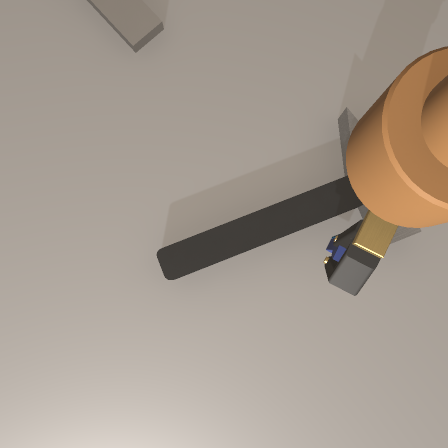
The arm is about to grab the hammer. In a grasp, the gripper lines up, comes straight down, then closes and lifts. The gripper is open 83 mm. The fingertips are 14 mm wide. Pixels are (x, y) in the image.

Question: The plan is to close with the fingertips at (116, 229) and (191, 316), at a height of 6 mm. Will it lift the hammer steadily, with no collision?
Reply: No.
